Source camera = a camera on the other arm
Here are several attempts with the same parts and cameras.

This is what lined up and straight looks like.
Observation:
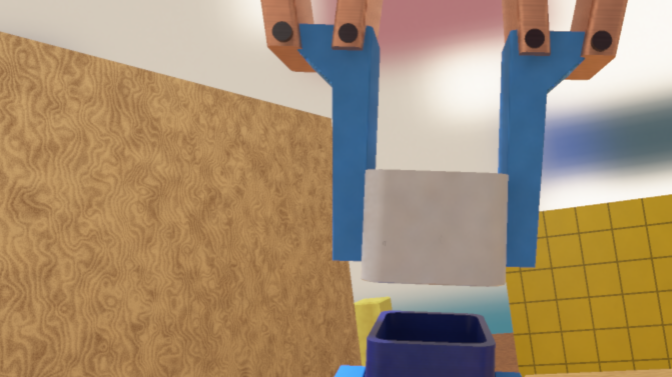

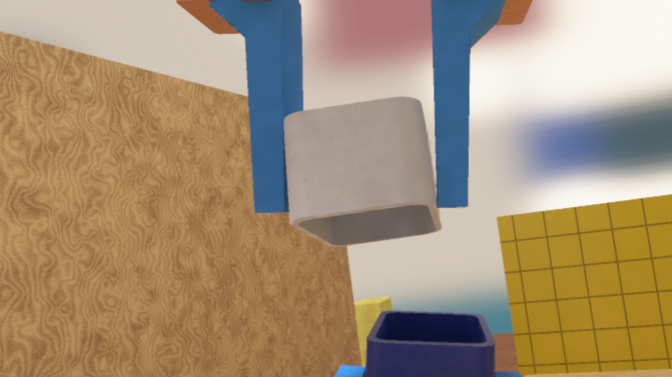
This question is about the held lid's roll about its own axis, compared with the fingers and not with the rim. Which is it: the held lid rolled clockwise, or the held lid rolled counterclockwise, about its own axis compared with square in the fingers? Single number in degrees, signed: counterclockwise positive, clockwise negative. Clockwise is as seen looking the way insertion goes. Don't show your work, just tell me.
-3
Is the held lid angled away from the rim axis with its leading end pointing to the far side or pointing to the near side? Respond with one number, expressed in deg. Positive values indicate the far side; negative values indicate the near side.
-12
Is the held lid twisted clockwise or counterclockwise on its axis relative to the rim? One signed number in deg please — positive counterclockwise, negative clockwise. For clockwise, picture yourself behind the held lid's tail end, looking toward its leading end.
-3
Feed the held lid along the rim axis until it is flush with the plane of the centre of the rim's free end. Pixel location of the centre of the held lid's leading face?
(370,326)
